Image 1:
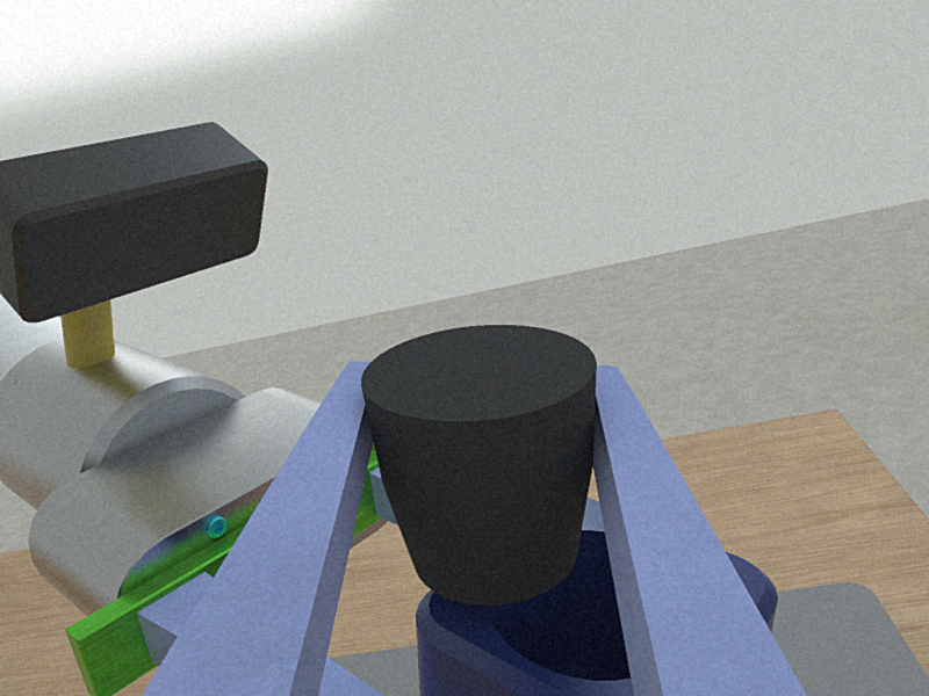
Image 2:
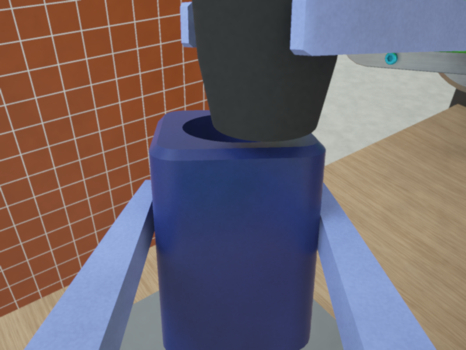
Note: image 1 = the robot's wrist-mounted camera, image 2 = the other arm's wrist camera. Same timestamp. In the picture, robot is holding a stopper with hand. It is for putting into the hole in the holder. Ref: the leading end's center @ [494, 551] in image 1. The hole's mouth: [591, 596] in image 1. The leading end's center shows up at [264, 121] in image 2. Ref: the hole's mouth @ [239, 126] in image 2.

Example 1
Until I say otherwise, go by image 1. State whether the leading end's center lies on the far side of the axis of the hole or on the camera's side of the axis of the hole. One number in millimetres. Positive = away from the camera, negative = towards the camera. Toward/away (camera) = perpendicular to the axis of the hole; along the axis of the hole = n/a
+3.8
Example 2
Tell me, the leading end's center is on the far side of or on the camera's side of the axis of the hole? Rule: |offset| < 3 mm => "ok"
far side
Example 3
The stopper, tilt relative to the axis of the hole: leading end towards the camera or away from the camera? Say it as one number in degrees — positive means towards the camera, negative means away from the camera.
+4
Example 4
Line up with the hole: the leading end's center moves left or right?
right
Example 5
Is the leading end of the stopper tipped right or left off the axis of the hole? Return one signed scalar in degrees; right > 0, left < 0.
+5
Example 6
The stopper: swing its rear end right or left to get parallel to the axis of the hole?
right
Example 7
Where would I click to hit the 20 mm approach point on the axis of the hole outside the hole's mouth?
[597, 497]
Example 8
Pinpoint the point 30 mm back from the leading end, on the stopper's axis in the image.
[480, 389]
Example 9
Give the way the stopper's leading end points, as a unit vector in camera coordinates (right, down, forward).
[0.09, 0.92, 0.38]
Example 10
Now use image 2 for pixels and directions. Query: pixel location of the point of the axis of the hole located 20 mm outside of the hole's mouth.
[240, 57]
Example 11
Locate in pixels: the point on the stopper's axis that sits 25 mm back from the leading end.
[267, 21]
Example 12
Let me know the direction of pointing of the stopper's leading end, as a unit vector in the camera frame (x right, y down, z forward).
[0.00, 0.89, 0.46]
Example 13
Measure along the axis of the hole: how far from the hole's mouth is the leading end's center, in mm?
5.2 mm
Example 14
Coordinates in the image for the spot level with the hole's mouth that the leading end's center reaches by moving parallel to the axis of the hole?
[263, 140]
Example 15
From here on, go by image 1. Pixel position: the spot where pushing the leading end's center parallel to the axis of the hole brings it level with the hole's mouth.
[494, 575]
